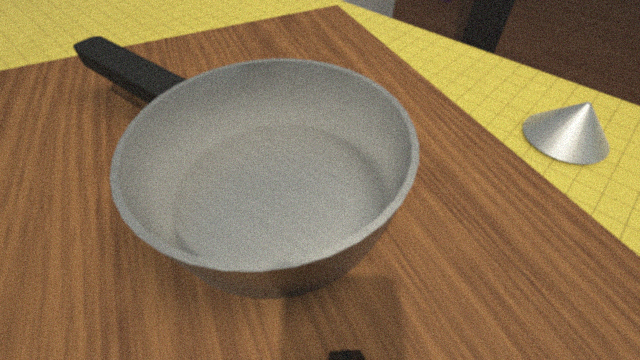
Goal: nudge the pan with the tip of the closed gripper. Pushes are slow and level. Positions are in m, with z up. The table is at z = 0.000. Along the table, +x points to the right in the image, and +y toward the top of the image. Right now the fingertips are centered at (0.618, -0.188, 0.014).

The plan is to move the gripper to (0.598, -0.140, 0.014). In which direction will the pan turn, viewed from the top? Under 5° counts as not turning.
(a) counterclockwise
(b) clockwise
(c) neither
c
